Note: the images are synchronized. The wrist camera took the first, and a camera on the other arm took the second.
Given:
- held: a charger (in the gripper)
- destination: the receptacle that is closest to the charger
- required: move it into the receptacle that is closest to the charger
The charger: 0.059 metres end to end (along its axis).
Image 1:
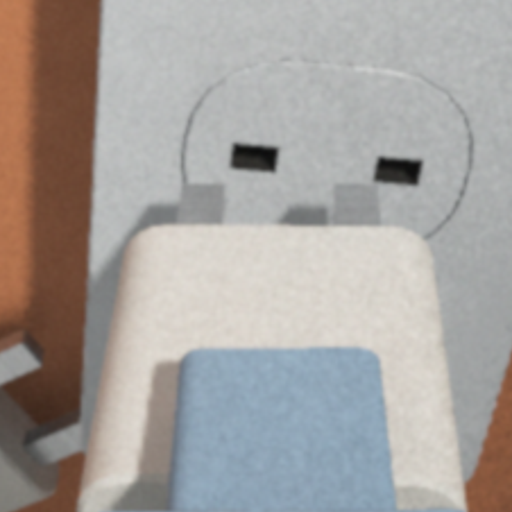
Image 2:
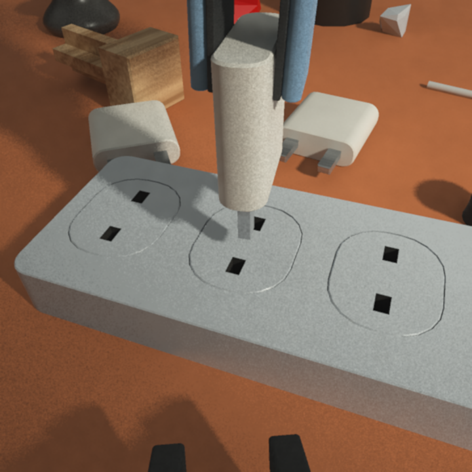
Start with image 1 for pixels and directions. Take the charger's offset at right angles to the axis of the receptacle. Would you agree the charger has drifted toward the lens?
Yes
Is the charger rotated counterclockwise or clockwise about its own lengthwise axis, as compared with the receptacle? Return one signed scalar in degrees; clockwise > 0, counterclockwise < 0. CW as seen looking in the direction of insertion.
-7.5
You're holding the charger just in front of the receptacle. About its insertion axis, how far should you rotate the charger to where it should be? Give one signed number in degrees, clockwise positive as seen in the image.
+7.5°
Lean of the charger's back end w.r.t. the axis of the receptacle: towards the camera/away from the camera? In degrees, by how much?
0.8° away
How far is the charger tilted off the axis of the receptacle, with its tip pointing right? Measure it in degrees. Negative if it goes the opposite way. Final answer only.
2.1
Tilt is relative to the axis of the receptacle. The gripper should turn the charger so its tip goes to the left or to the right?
So the tip goes to the left.
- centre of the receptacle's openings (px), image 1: (326, 164)
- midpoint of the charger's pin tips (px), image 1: (279, 192)
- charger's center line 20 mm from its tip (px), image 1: (277, 283)
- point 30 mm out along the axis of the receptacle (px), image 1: (338, 294)
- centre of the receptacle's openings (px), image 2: (246, 243)
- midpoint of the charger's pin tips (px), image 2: (252, 213)
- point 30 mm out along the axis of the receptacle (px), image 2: (246, 172)
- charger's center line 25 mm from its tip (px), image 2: (252, 149)
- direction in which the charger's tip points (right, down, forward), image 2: [0.02, 0.76, 0.66]
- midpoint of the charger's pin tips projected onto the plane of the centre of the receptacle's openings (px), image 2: (252, 230)
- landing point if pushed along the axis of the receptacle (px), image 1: (278, 162)
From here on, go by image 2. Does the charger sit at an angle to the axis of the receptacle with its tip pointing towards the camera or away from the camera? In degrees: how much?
2.1° towards
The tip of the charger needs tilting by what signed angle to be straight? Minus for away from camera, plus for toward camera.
-2.1°
